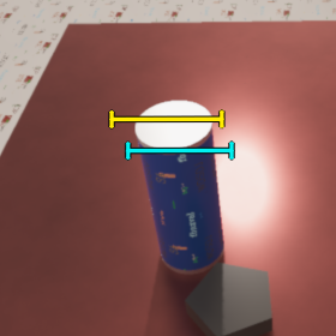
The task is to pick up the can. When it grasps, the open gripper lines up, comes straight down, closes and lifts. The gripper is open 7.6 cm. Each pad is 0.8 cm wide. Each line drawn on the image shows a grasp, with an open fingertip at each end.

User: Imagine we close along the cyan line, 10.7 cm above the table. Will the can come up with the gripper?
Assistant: Yes
